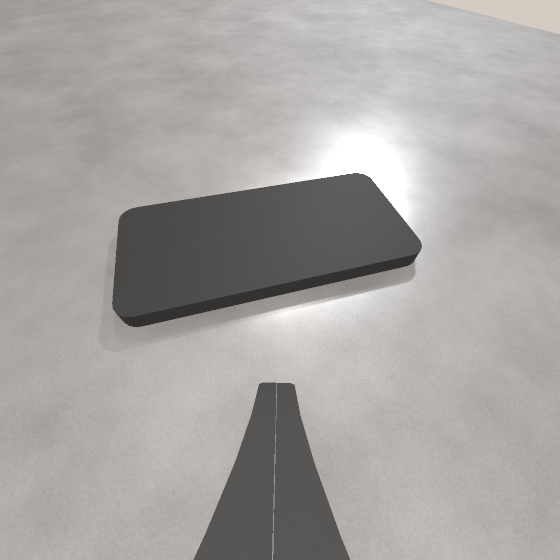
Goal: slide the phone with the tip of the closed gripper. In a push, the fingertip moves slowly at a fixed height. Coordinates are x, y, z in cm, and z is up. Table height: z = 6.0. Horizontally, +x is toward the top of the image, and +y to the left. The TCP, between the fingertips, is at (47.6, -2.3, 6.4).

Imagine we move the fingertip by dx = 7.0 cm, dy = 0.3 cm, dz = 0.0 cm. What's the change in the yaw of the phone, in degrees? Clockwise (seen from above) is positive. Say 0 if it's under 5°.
0

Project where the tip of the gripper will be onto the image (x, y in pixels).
(272, 244)

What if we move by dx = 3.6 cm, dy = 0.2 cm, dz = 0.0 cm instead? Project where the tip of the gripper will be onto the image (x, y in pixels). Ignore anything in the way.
(273, 302)
